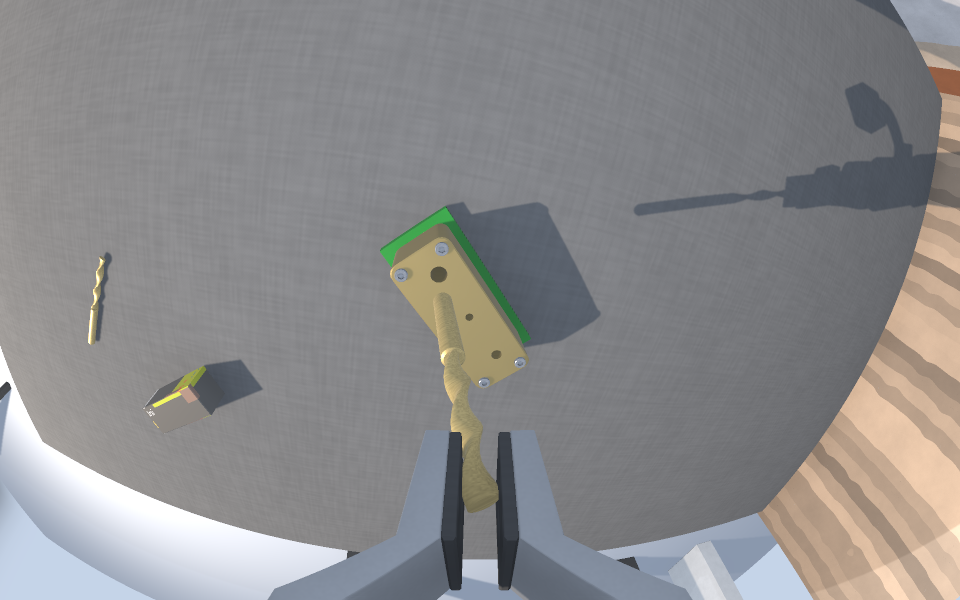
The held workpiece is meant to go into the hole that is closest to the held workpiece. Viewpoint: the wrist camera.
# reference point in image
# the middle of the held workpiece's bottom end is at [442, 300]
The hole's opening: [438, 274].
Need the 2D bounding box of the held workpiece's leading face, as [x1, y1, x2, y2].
[434, 293, 449, 307]
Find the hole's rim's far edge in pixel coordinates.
[439, 282]
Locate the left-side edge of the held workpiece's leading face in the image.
[434, 301]
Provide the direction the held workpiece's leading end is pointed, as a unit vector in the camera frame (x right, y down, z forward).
[-0.17, -0.41, 0.90]
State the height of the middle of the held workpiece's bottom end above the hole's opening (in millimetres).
40
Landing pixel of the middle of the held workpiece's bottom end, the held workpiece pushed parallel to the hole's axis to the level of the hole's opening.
[440, 266]
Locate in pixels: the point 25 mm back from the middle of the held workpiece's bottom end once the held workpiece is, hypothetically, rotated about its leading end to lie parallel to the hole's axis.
[444, 332]
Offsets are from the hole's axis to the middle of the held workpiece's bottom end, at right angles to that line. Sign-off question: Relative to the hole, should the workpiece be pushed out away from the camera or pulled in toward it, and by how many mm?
Out away from the camera, 4 mm
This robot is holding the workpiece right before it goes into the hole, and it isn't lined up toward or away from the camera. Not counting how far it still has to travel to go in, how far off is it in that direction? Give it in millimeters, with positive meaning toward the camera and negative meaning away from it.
+4 mm
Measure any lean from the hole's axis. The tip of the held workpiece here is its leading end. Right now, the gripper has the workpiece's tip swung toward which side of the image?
Left
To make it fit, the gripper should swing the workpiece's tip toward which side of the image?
Right
